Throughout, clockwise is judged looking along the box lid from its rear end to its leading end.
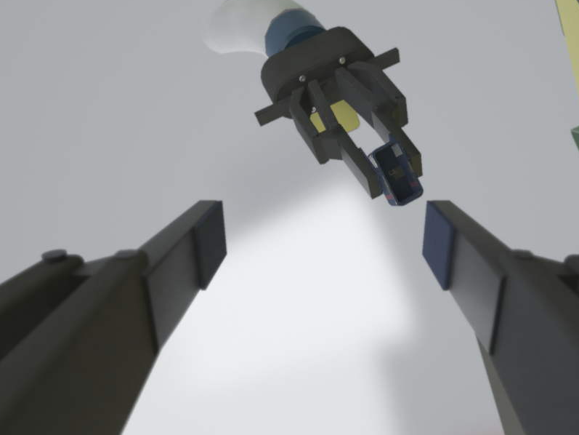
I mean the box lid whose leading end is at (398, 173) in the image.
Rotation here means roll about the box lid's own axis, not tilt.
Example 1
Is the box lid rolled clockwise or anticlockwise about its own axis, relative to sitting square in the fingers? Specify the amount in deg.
clockwise, 2.7°
